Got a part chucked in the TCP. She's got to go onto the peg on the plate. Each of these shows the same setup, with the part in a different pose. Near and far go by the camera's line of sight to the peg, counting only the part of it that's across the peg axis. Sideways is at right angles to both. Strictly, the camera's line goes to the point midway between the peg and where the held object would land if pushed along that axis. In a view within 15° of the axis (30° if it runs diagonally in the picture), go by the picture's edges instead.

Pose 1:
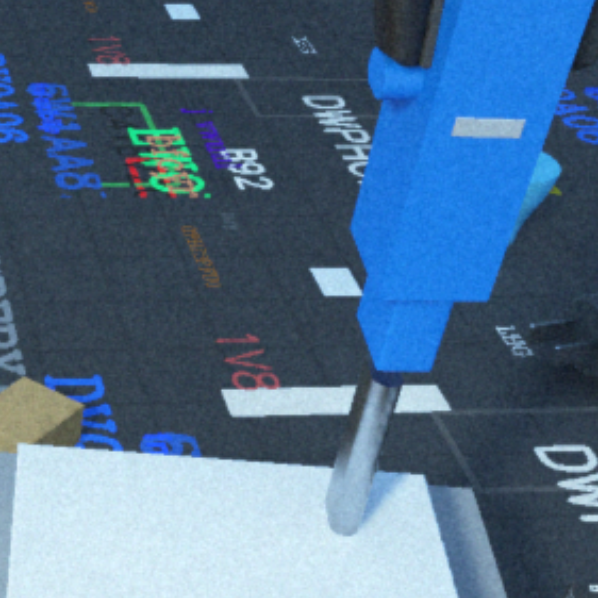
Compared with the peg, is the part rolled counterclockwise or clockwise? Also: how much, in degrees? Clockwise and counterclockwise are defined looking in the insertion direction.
5° counterclockwise
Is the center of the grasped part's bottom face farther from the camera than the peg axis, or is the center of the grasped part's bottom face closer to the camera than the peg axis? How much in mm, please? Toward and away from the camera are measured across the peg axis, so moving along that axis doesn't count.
0.3 mm farther
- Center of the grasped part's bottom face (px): [392, 342]
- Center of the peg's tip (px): [384, 366]

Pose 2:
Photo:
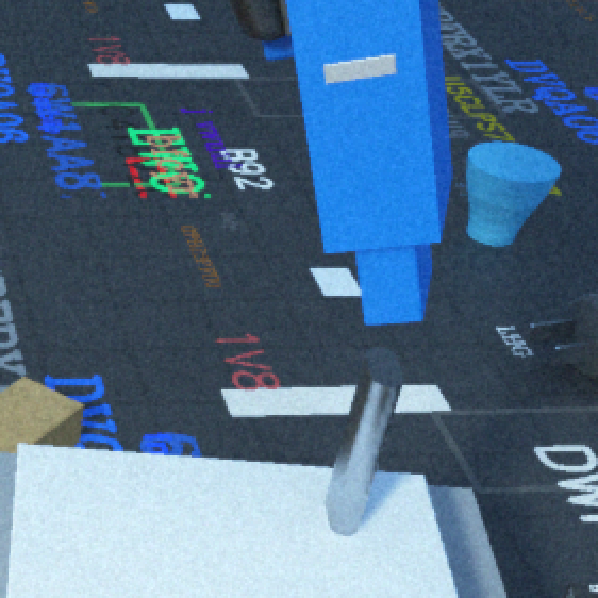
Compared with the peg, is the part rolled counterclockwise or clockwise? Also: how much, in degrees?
15° clockwise
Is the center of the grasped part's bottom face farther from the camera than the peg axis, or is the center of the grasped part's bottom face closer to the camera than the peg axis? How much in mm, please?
2.2 mm farther
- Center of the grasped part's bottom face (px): [399, 296]
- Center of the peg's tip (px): [384, 366]

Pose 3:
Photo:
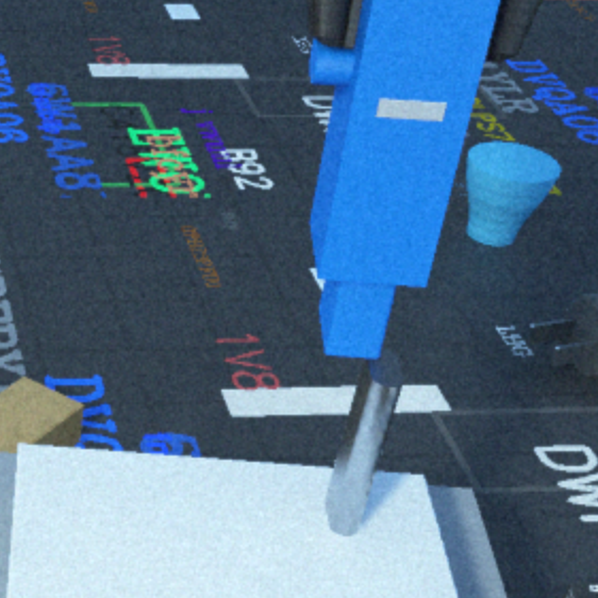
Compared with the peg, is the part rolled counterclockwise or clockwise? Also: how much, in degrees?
3° clockwise
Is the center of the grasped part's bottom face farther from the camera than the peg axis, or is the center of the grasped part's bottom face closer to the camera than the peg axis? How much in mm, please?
7.9 mm farther
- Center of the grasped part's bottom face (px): [348, 333]
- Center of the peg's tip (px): [384, 366]

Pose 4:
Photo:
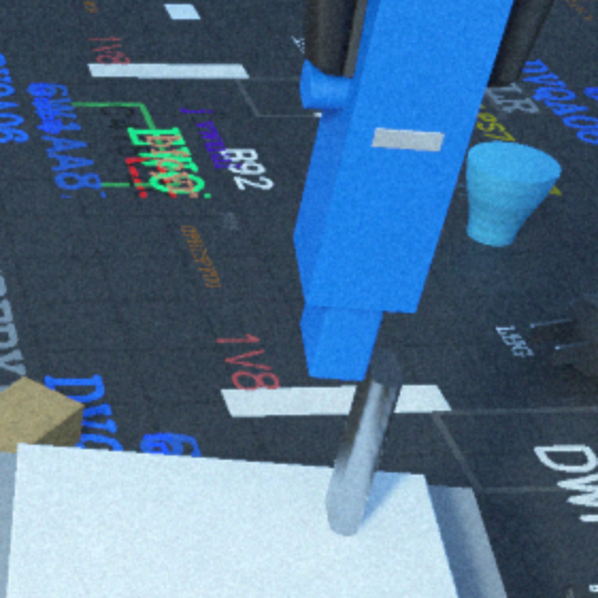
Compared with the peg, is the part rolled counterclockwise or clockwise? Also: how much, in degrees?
0°
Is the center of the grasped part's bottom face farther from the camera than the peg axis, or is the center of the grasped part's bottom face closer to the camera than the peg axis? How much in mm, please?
0.2 mm farther
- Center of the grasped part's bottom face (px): [331, 351]
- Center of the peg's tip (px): [384, 366]

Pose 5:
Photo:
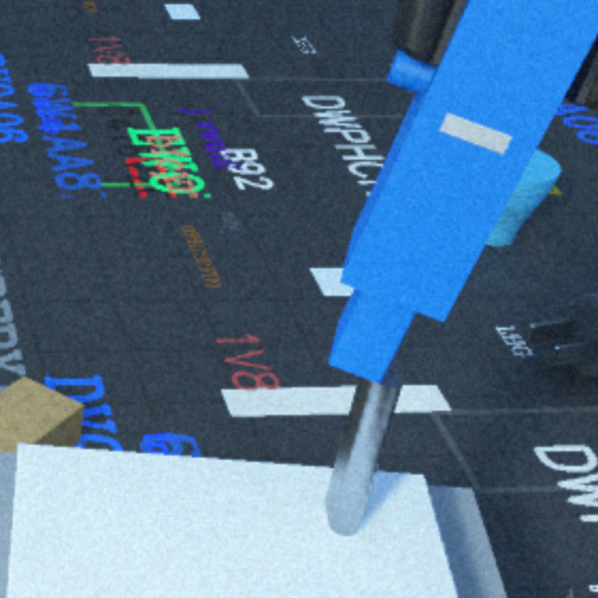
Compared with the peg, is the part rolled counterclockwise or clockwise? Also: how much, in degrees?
14° clockwise
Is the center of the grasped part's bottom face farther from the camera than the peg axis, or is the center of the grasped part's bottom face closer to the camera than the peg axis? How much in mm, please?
0.7 mm farther
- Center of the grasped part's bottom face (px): [358, 352]
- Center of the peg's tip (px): [384, 366]

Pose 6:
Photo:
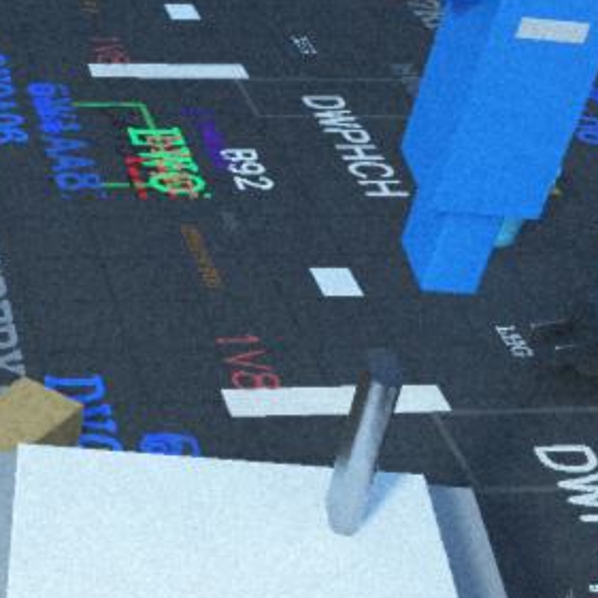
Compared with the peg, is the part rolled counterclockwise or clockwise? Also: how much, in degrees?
4° counterclockwise
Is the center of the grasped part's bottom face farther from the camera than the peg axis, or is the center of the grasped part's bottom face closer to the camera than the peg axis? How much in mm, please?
10.7 mm farther
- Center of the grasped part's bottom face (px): [437, 266]
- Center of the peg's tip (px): [384, 366]

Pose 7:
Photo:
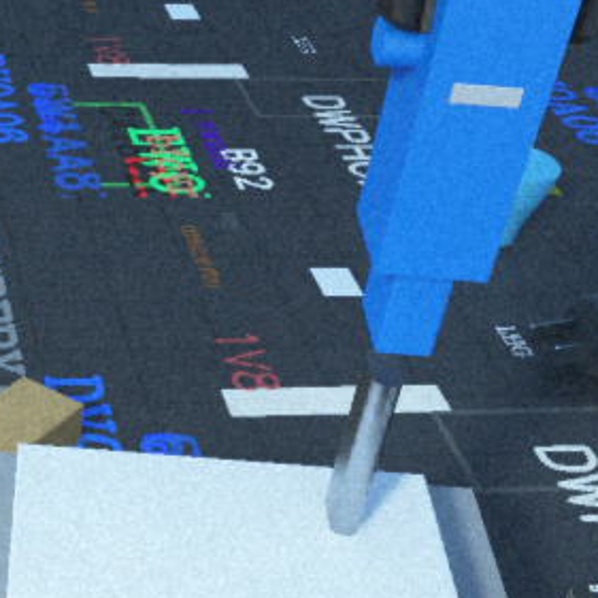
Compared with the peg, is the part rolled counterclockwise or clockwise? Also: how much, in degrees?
0°
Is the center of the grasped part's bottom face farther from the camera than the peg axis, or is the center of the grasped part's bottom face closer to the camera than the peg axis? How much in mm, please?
0.0 mm
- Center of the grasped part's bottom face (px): [395, 328]
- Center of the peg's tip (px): [384, 366]

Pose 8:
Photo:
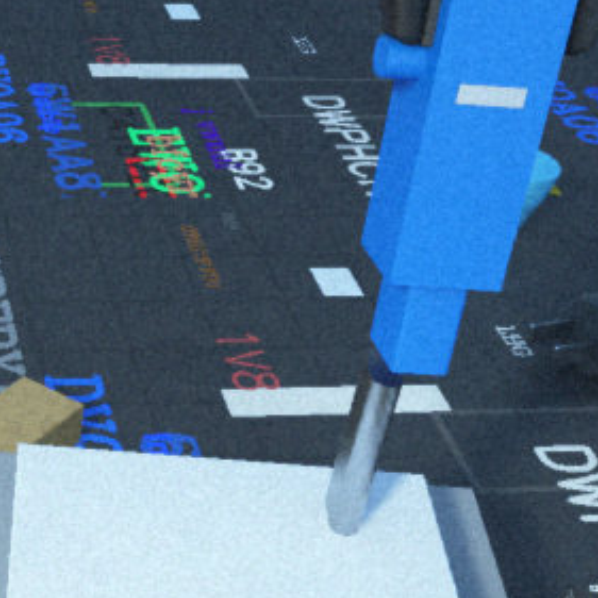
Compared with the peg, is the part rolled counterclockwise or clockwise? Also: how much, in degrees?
2° counterclockwise
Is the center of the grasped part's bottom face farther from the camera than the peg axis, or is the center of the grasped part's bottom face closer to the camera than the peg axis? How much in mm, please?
1.7 mm closer
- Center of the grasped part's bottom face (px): [407, 355]
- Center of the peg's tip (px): [384, 366]
